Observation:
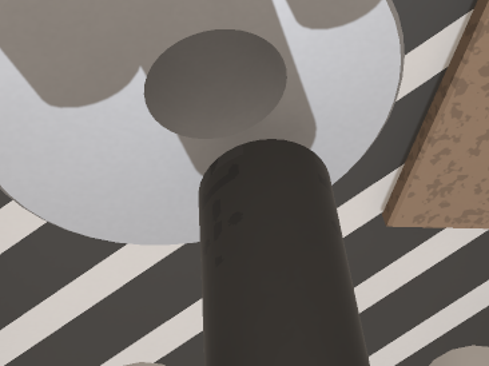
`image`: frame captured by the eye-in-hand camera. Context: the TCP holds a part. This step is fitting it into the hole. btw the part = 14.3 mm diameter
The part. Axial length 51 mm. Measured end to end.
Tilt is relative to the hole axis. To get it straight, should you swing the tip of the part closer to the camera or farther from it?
closer
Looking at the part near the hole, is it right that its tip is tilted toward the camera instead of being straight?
No
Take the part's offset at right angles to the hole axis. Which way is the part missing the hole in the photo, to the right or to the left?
It's missing it to the right.
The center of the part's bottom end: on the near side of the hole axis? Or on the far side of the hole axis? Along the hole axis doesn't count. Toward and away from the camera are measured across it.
Far side
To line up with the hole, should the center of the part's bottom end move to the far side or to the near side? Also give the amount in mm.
Near side, 11.4 mm
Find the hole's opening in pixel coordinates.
(216, 86)
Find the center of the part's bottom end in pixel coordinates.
(265, 189)
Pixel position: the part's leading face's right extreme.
(329, 175)
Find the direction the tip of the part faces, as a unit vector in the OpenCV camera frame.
[-0.19, -0.47, 0.86]
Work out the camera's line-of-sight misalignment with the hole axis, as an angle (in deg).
41°
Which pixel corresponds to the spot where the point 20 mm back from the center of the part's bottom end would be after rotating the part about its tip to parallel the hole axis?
(302, 346)
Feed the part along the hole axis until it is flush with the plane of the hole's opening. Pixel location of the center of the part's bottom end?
(256, 154)
